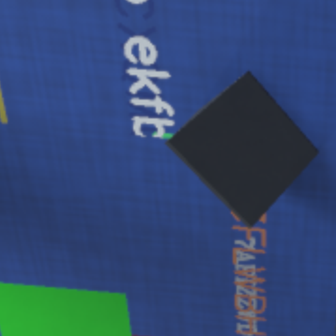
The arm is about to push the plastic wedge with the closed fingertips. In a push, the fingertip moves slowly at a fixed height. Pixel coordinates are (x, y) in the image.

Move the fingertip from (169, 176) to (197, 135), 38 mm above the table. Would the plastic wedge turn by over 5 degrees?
Yes.
